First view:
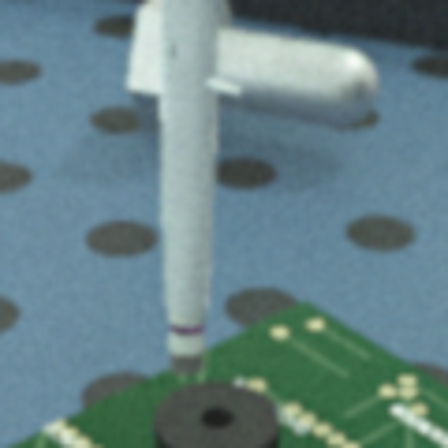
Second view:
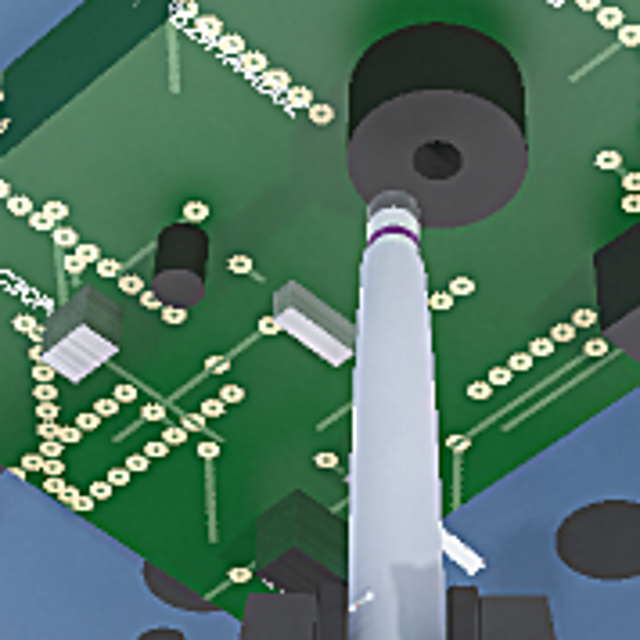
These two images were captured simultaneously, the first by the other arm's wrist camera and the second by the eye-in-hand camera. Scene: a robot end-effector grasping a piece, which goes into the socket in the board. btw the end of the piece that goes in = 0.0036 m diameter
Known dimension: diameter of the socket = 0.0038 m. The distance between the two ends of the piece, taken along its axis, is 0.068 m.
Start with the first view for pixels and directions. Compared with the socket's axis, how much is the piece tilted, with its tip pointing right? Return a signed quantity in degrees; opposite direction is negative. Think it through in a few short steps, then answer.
Tip at (186, 367)
30 mm back along its center line: (189, 85)
If it were straight, that would be at (182, 102)
The difference has a component of 6.6 px right
At about 10.82 px/mm, that's 6.6 / 10.82 = 0.6 mm
Its rear end leans asin(0.6 / 30) = 1° that way, so its tip points left
=> -1

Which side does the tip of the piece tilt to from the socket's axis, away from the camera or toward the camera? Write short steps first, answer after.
If it were straight, the piece would be seen about 54° from end-on
It's seen about 62° from end-on
Its rear end leans 62 - 54 = 8° away from the camera, so its tip points toward the camera
=> toward

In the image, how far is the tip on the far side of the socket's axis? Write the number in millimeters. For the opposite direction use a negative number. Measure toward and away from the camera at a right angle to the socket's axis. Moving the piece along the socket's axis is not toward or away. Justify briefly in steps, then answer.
The first view: tip at (186, 367), socket at (217, 418)
The second view: tip at (393, 210), socket at (437, 160)
Let g be the gap along the axis, d the offset away from the first view's camera, and s the offset to the right in the first view
s ≈ -3.2 mm
In the first view it looks 5.2 mm out along the axis: 0.79 g + 0.62 d + 0.01 s = 5.2
In the second view it looks 3.5 mm out along the axis: 0.65 g - 0.76 d - 0.05 s = 3.5
Solving: g = 6.0 mm, d = 0.8 mm
=> 0.8
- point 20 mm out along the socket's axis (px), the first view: (217, 256)
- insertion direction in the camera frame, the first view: [-0.03, 0.81, 0.59]
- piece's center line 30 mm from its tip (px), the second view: (395, 488)
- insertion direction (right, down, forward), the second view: [0.01, -0.54, 0.84]
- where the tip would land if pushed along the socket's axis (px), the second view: (393, 154)
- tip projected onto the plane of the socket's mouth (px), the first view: (187, 413)
